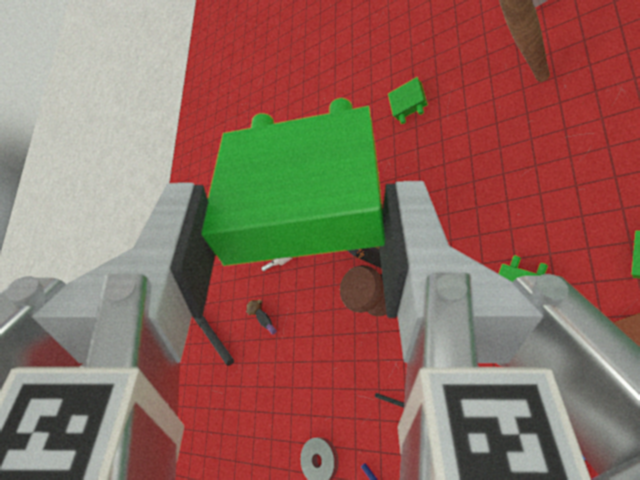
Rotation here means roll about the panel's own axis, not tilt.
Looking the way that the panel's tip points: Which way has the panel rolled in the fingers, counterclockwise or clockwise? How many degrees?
Counterclockwise, 12°
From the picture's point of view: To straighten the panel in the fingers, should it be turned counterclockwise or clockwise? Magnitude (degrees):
Clockwise, 12°
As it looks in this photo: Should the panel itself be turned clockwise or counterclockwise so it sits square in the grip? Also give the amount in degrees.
Clockwise, 12°
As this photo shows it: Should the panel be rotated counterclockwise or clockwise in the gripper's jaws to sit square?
Clockwise
